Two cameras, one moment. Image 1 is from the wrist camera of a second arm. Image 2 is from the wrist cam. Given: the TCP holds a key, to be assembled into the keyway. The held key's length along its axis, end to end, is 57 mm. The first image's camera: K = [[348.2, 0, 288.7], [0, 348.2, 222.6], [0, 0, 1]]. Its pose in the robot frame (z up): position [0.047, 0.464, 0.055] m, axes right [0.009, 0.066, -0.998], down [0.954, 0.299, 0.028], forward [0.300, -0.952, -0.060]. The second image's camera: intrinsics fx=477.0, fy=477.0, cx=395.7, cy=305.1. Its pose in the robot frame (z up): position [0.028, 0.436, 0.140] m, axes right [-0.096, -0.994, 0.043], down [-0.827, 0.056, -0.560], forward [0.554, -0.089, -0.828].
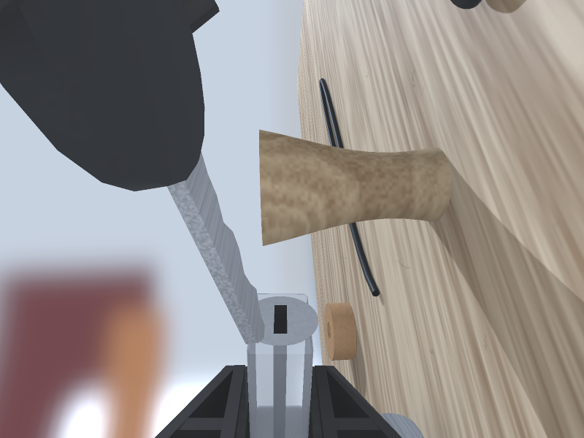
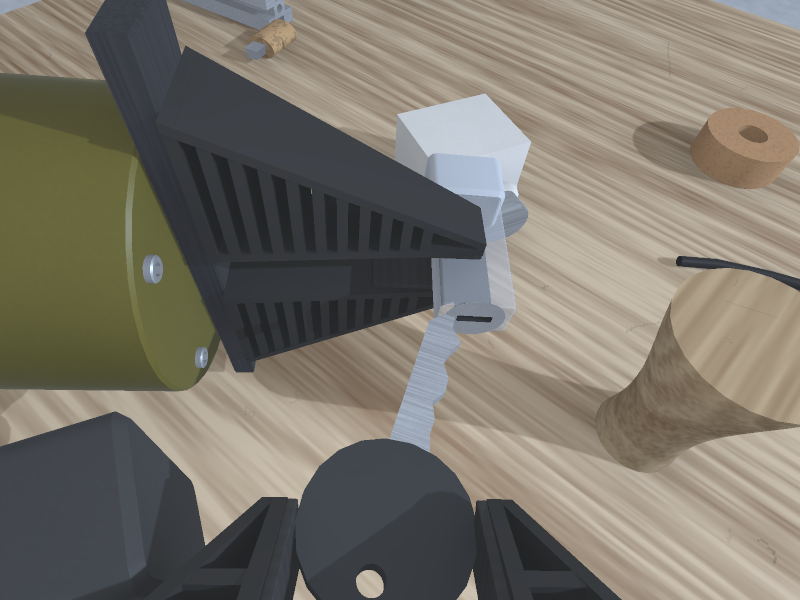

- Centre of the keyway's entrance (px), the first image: (280, 318)
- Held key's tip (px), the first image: (258, 332)
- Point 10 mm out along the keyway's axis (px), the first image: (281, 269)
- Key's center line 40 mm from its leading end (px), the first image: (143, 68)
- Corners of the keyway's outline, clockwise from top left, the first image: (274, 305), (286, 305), (287, 333), (273, 333)
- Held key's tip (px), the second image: (448, 318)
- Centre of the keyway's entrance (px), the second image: (474, 318)
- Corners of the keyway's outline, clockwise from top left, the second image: (457, 315), (493, 317), (490, 322), (455, 320)
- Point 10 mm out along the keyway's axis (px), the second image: (478, 360)
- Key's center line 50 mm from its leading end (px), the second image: (373, 571)
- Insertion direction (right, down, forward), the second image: [0.01, -0.84, 0.54]
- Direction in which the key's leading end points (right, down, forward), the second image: [0.28, -0.66, 0.70]
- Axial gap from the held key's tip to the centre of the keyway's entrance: 2.5 mm
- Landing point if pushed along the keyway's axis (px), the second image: (448, 308)
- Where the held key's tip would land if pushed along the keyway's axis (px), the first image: (258, 344)
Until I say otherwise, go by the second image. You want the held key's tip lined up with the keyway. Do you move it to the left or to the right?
Right
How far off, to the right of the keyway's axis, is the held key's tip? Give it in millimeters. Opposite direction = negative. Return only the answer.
-5.3
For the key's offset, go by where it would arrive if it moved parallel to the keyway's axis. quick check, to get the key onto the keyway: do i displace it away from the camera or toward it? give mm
away from the camera, 4.9 mm
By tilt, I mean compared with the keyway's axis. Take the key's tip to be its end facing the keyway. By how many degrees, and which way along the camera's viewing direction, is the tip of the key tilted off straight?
16° away from the camera
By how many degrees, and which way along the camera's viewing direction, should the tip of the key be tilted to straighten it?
16° toward the camera
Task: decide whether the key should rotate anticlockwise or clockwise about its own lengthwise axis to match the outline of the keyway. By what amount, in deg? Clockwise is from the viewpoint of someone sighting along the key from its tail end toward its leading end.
Anticlockwise, 2°
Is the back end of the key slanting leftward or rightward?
It slants leftward.
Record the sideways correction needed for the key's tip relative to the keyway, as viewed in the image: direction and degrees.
Left, 14°
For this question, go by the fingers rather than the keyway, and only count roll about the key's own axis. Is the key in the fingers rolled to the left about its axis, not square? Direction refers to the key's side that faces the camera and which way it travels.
No
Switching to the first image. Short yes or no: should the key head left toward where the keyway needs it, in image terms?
No
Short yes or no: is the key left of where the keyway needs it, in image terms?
Yes
